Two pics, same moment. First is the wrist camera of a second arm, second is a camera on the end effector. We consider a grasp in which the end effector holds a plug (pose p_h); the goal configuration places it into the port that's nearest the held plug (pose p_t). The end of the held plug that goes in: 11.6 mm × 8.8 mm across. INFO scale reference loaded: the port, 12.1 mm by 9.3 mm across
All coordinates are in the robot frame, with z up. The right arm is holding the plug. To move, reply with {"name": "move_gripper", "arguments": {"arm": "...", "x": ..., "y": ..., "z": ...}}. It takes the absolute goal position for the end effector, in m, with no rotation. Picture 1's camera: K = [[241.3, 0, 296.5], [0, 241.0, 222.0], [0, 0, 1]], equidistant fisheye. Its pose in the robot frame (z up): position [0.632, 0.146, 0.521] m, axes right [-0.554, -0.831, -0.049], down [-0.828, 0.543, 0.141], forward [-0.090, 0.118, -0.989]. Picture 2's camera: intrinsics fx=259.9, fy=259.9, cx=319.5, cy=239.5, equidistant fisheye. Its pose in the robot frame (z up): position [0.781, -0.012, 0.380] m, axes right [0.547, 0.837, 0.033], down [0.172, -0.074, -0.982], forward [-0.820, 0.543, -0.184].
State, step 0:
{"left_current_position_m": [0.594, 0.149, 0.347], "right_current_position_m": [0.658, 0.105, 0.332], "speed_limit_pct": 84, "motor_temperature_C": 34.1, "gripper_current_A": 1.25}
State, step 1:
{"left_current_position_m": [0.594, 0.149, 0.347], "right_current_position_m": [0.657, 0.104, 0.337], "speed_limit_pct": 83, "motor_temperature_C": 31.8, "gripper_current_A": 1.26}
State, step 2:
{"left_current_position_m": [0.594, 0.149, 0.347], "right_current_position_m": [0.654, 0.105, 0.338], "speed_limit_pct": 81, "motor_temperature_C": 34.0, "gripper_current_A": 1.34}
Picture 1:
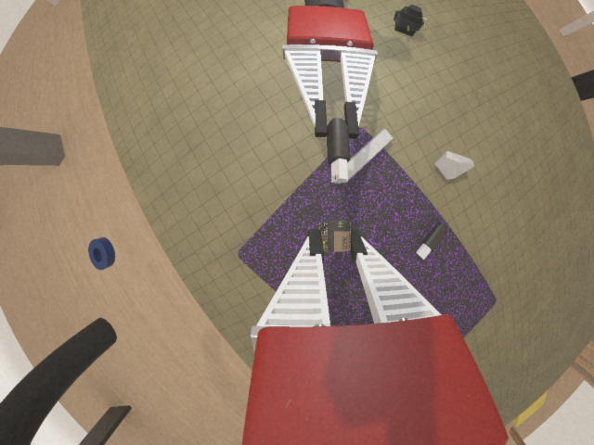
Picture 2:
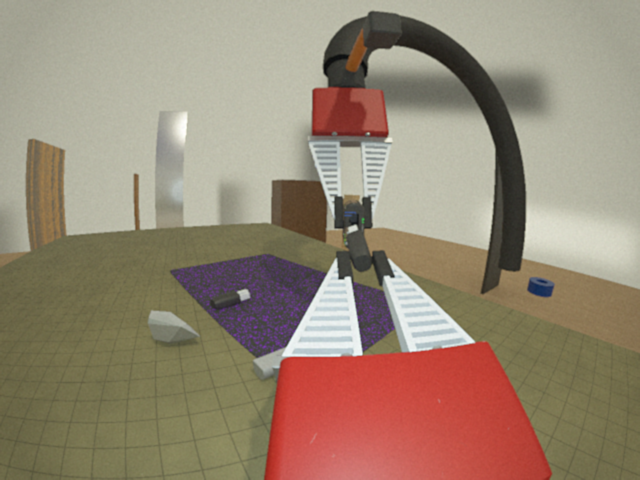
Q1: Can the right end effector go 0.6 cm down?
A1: {"name": "move_gripper", "arguments": {"arm": "right", "x": 0.654, "y": 0.105, "z": 0.332}}
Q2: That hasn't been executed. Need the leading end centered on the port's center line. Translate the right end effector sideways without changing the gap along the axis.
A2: {"name": "move_gripper", "arguments": {"arm": "right", "x": 0.656, "y": 0.108, "z": 0.341}}
